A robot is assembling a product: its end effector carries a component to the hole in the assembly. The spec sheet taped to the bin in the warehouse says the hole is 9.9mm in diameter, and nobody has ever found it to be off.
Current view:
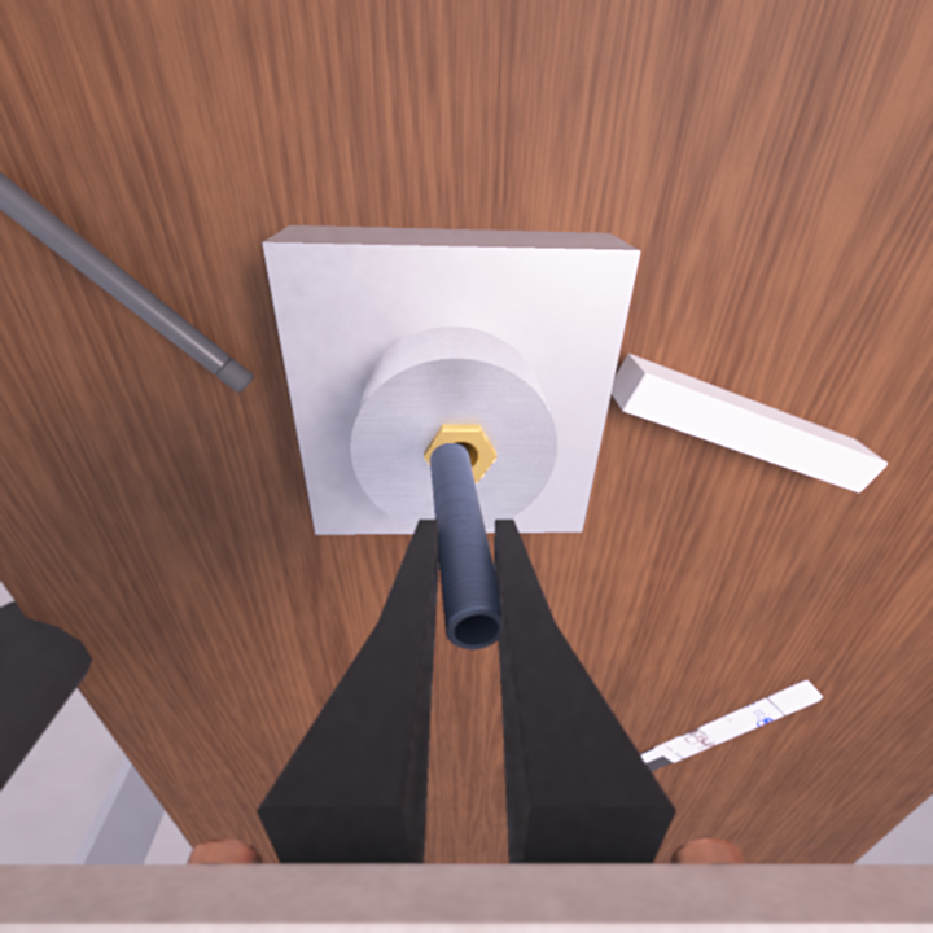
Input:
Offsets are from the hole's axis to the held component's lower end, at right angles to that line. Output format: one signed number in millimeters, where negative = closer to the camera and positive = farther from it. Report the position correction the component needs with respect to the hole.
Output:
10.3
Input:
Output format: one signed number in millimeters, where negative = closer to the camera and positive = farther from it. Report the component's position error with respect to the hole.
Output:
-10.3
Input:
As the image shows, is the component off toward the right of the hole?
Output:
No
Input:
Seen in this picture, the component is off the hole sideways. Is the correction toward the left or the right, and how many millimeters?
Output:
Toward the right, 2.9 mm
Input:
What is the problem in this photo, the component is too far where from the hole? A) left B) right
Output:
A
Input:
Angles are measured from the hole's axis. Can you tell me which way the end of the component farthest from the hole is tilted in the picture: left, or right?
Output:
Right
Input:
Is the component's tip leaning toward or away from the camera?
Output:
It's leaning away from the camera.
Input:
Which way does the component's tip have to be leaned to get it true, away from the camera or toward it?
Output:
Toward
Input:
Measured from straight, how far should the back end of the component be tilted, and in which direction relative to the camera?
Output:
2°, away from the camera
